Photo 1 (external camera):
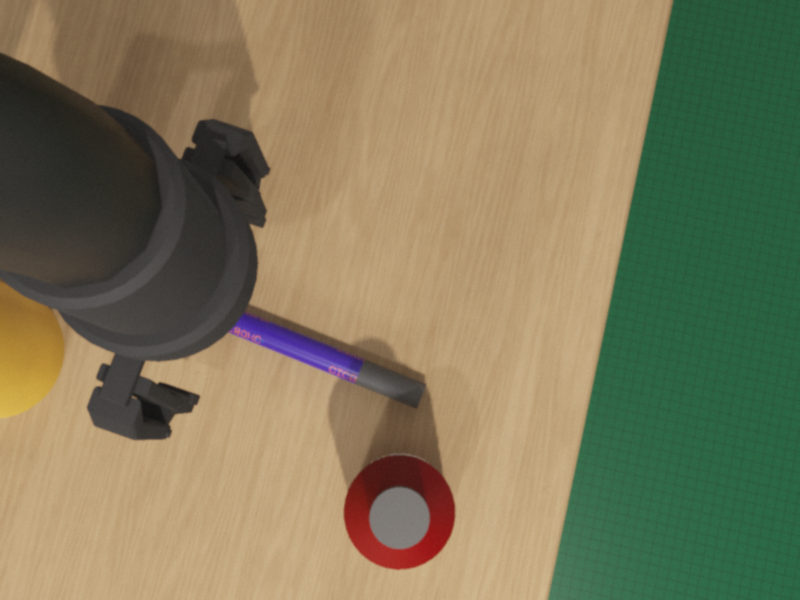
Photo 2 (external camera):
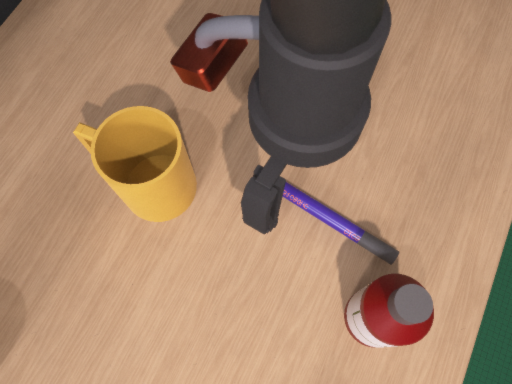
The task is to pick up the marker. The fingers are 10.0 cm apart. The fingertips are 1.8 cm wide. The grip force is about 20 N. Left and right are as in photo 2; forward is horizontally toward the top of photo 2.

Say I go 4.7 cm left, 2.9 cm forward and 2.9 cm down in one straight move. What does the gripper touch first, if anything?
Nothing
